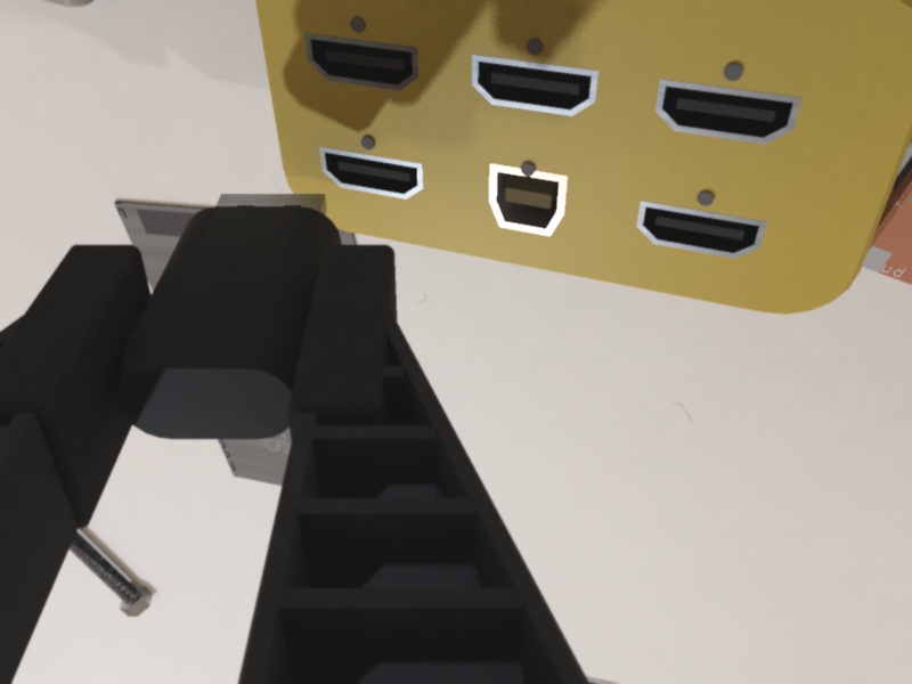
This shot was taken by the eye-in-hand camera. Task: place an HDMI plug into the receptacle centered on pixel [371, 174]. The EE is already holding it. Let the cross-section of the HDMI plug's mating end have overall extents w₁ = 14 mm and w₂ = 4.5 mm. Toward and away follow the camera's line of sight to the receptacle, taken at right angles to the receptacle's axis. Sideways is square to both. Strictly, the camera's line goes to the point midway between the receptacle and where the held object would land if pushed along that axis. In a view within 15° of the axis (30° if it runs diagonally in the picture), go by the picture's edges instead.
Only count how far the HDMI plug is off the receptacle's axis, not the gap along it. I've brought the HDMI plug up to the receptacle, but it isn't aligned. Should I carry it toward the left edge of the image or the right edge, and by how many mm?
The right edge, 7.2 mm

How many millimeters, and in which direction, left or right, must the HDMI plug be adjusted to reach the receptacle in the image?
7.2 mm, right

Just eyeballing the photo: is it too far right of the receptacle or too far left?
It's too far left.

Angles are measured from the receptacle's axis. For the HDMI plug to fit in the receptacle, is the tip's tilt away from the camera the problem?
Yes

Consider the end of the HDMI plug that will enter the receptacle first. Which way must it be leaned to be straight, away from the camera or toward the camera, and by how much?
Toward the camera, 17°

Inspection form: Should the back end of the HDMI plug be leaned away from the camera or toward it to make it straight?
The back end should be leaned 17° away from the camera.

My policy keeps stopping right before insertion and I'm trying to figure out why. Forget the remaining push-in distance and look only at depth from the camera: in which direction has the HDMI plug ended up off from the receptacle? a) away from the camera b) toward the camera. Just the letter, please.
a

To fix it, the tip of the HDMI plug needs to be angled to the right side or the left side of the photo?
It needs to be angled to the right side.
